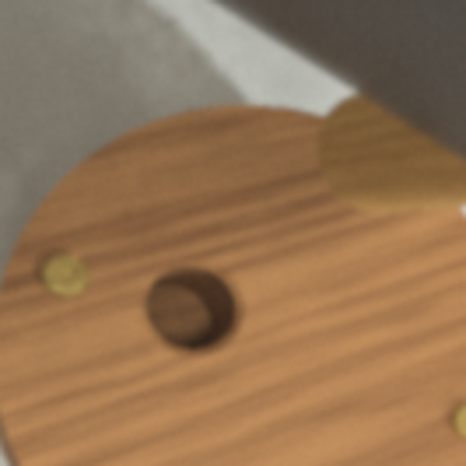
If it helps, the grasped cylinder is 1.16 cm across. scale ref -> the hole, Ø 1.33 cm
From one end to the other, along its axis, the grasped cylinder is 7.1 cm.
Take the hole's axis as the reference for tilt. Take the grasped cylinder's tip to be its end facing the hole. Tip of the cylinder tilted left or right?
Left

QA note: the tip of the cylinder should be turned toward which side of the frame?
Right

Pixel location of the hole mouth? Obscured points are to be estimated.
(192, 306)

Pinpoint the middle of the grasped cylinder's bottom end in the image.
(365, 154)

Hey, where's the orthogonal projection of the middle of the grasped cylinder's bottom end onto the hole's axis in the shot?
(333, 208)

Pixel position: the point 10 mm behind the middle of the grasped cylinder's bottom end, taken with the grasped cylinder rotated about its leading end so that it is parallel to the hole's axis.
(396, 130)

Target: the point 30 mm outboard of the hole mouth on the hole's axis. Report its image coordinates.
(229, 281)

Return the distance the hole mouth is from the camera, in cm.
20.7 cm

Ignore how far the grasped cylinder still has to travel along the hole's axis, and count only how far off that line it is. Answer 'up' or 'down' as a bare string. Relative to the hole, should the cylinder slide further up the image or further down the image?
down

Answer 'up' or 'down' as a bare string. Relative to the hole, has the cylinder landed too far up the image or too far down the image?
up

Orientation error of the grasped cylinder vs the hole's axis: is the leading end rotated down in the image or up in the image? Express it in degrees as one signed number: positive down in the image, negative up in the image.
-7

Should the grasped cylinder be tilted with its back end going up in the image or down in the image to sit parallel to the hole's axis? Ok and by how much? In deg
Up, 7°

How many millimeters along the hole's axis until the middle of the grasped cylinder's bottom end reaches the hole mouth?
Unclear when looking along the axis: about 65 to 86 mm. A side view would help.

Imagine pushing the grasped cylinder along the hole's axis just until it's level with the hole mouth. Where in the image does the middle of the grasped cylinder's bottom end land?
(214, 271)

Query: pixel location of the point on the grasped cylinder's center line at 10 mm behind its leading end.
(415, 147)
